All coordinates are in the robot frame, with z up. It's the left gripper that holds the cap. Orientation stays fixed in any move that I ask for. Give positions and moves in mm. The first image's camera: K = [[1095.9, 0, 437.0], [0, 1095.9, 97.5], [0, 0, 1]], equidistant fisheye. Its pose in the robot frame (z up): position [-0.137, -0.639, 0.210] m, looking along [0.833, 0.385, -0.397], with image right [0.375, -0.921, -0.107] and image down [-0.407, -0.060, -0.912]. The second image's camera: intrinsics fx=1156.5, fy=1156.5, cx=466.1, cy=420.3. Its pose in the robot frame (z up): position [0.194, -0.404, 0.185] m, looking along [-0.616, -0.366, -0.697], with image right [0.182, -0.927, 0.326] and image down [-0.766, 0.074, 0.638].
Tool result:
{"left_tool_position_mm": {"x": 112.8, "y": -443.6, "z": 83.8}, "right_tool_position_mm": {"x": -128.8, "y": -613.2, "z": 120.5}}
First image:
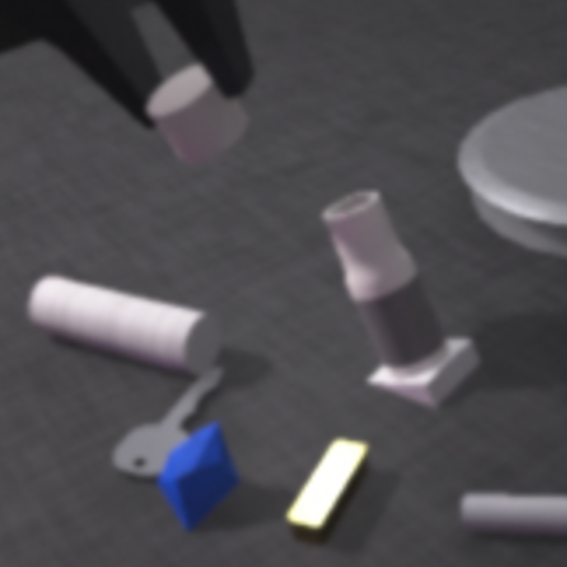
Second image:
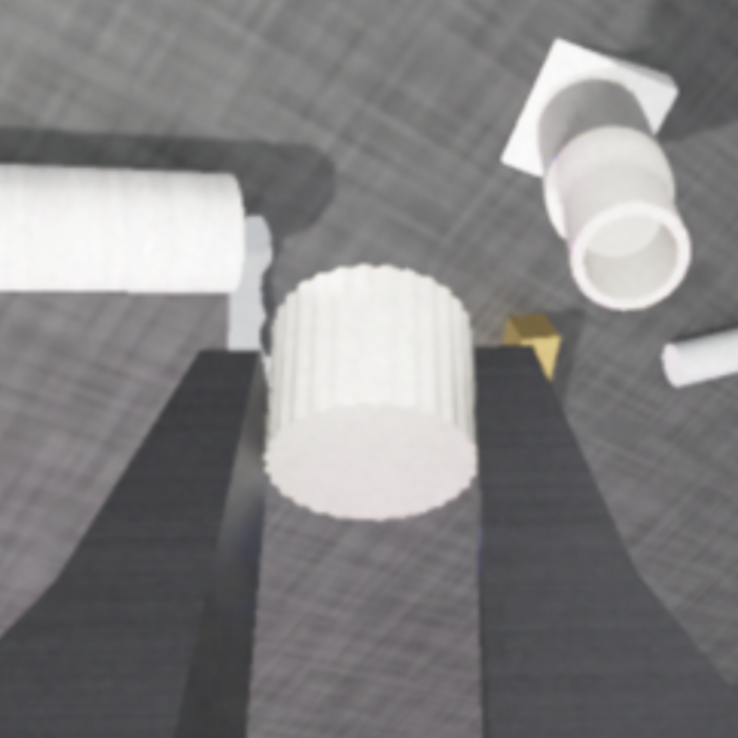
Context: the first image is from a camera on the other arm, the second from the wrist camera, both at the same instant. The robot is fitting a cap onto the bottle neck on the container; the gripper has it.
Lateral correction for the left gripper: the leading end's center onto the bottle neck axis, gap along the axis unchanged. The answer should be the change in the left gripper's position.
{"x": 0.9, "y": -36.0, "z": 11.9}
